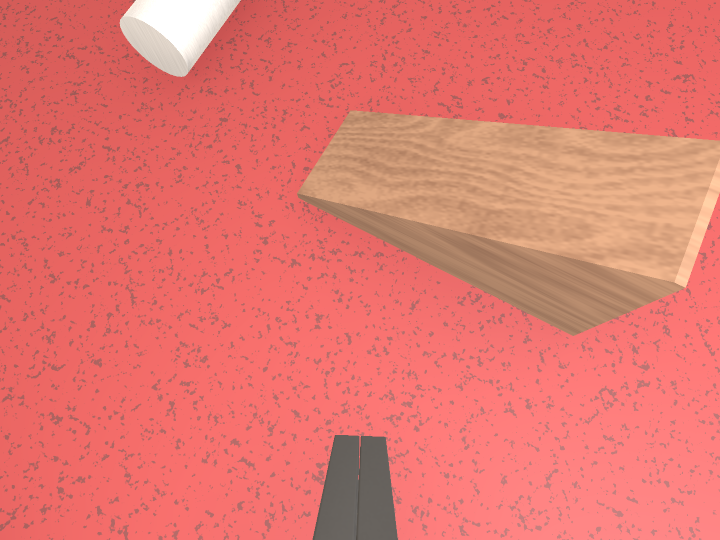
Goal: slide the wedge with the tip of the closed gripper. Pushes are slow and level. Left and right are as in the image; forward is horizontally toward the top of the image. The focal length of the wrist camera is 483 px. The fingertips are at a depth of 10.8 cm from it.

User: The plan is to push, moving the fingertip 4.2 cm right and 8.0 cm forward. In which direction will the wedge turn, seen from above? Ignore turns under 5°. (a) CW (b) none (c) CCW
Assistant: a
